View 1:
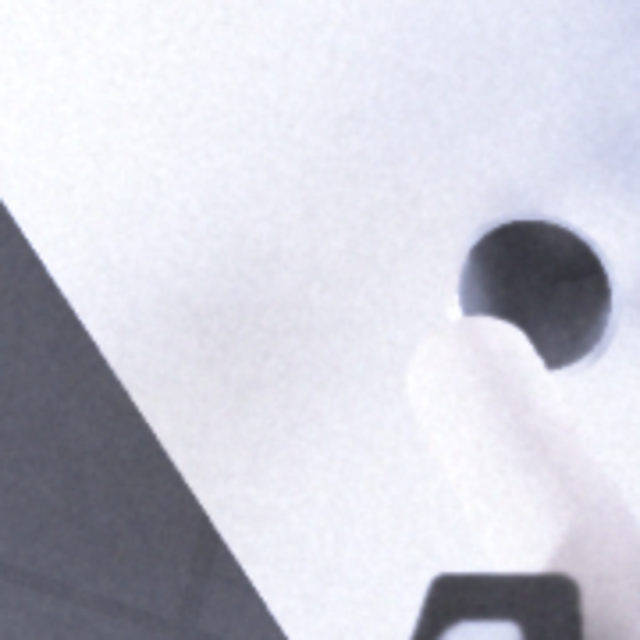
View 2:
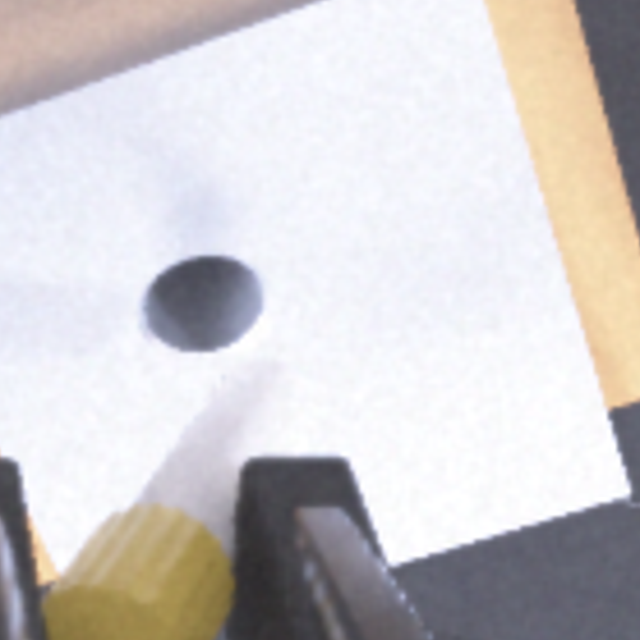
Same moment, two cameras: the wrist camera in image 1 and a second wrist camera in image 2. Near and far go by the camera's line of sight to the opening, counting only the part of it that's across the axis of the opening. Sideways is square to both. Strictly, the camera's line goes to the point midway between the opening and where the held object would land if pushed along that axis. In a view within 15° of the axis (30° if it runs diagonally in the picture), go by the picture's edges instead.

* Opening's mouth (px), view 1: (533, 301)
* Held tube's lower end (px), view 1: (466, 367)
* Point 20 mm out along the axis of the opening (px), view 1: (498, 407)
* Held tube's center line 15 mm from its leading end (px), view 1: (550, 515)
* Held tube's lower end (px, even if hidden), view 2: (268, 402)
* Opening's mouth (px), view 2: (205, 310)
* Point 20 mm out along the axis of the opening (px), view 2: (251, 454)
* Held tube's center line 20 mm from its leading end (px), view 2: (213, 488)
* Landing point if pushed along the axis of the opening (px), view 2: (237, 309)
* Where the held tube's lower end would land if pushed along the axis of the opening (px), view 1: (493, 301)
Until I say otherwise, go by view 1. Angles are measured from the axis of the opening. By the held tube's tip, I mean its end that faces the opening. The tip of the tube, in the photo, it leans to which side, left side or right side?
left
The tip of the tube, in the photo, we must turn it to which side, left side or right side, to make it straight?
right
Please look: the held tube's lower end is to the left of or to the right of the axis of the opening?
Left
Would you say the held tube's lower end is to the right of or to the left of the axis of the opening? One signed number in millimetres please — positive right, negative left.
-2.6
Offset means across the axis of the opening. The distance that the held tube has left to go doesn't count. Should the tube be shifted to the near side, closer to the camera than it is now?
Yes
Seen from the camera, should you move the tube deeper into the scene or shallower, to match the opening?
Shallower
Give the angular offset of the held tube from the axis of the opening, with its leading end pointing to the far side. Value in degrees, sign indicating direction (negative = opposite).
-6
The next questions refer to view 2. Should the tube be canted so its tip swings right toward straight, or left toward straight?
Left
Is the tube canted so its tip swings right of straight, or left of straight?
Right
